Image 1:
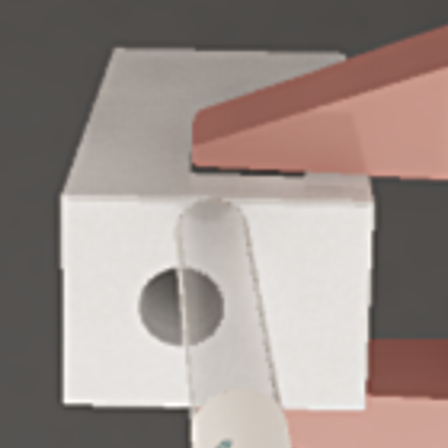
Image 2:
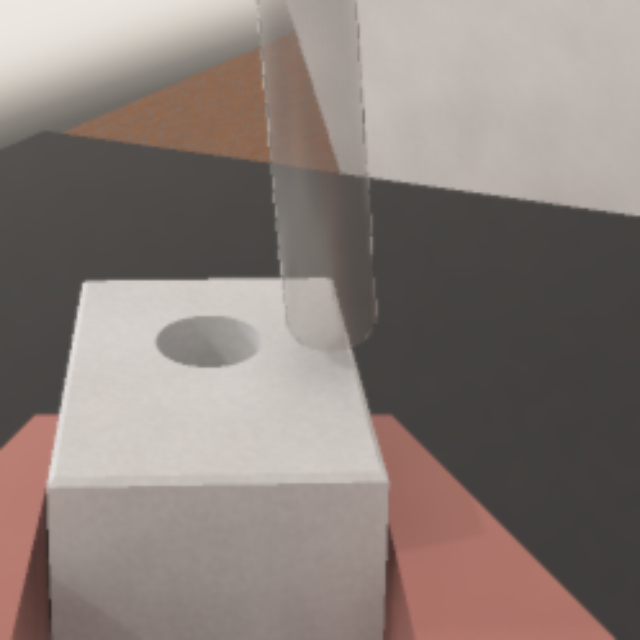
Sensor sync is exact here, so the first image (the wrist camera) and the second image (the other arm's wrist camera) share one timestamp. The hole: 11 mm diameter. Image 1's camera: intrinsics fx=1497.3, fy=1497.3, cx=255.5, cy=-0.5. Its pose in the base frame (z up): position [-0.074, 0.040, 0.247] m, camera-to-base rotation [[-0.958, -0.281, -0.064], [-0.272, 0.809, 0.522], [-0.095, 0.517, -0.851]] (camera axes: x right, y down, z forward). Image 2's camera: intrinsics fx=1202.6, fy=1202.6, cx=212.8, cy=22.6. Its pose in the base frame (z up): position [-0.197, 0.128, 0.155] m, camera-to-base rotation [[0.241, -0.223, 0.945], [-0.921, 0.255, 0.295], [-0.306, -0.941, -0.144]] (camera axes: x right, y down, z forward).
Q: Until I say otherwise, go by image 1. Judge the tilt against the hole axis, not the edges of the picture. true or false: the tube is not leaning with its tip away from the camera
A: true
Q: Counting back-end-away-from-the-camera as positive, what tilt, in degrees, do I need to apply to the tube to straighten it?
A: -5 degrees
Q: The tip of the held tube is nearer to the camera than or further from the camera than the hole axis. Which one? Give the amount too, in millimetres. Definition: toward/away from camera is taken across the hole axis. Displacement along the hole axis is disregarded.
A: 12.3 mm nearer
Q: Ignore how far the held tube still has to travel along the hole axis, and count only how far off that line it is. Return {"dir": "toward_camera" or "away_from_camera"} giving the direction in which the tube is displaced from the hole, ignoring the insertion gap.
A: {"dir": "toward_camera"}
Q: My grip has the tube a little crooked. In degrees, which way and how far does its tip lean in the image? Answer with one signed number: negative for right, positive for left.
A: 6°
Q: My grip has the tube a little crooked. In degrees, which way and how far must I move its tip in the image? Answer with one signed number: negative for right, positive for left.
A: -6°
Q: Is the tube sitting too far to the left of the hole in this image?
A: No
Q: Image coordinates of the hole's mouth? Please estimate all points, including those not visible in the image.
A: [181, 307]
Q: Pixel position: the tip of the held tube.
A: [211, 228]
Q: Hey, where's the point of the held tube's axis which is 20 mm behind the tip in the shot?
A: [223, 315]
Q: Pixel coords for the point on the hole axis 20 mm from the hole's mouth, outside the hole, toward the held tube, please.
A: [171, 384]
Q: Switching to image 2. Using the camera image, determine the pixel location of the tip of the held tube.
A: [331, 326]
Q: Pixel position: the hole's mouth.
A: [208, 340]
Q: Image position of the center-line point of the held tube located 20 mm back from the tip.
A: [317, 143]
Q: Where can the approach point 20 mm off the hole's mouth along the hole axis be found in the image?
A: [208, 155]
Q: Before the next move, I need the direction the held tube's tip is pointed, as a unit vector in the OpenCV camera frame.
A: [0.10, 0.94, 0.33]
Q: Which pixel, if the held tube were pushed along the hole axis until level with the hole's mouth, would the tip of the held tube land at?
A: [330, 356]
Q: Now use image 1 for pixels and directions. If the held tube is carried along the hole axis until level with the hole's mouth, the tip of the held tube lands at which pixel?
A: [212, 218]
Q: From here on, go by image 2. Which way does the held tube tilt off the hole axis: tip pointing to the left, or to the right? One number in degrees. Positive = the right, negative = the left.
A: 5
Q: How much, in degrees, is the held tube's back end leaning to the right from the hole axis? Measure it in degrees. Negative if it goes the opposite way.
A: -5
